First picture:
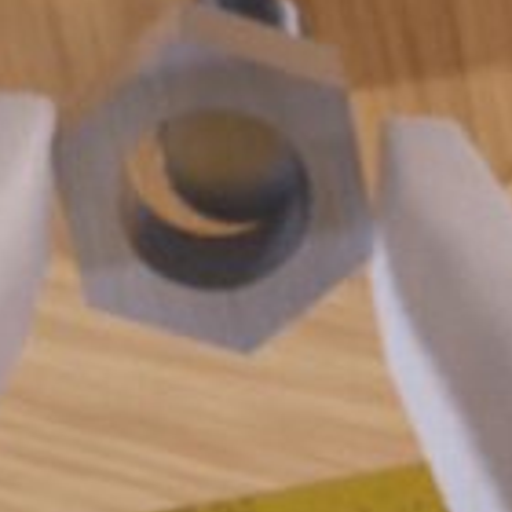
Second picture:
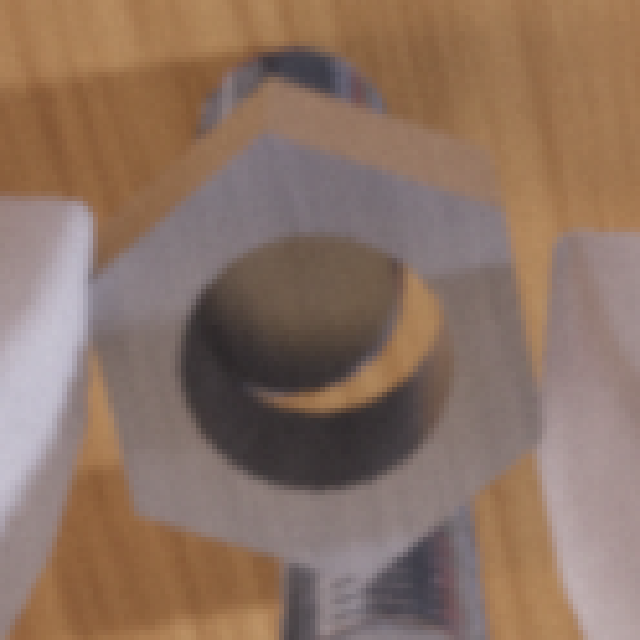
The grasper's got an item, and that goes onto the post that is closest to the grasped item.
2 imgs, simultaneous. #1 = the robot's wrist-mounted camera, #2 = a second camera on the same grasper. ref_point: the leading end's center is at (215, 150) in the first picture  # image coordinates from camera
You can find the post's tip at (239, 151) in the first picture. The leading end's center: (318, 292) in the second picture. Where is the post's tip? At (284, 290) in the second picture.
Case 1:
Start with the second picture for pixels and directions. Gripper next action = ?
Move the item 3 mm to the left. Then slide it straight on.

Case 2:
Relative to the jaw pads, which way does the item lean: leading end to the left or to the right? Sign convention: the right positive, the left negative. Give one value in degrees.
0
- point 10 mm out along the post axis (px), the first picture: (240, 180)
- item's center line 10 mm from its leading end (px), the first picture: (214, 179)
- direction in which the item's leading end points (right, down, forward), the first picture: [-0.01, -0.34, 0.94]
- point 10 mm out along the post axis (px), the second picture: (281, 332)
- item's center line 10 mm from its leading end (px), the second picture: (317, 334)
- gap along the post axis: 0 mm
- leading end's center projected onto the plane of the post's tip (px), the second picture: (318, 292)
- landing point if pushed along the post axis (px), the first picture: (215, 150)
